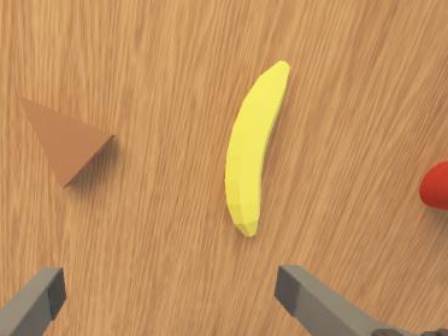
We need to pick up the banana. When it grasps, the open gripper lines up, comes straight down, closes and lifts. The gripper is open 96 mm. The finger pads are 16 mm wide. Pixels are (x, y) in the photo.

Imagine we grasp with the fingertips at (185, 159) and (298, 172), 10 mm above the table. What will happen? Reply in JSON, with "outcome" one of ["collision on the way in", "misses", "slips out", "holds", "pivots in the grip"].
{"outcome": "holds"}
